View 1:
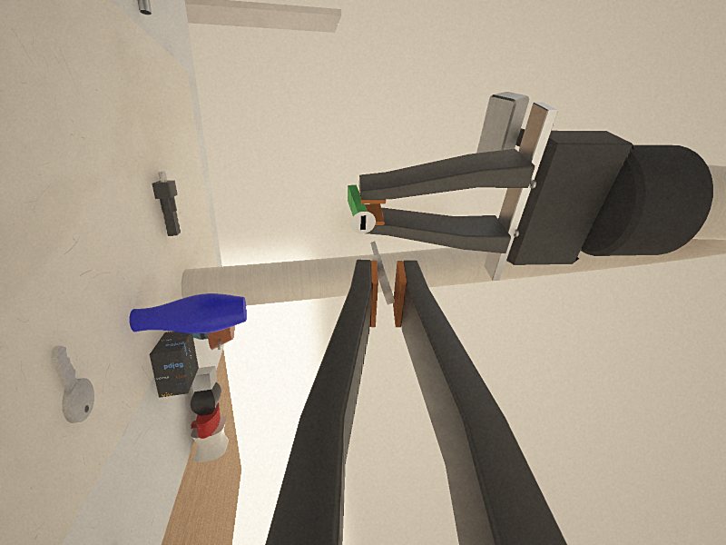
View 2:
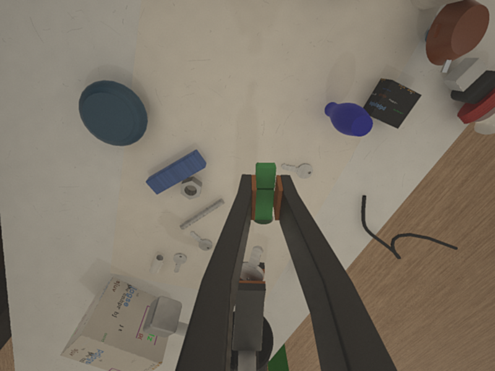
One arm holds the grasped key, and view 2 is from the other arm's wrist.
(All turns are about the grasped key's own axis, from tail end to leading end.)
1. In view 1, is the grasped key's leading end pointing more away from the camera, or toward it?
away
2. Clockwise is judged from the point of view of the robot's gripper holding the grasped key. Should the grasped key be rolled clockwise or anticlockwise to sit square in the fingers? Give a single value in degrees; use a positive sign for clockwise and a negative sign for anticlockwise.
+19
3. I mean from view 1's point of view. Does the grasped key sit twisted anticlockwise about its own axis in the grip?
yes
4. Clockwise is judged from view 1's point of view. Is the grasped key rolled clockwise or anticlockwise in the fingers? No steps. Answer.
anticlockwise
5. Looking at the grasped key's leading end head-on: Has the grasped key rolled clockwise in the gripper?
yes
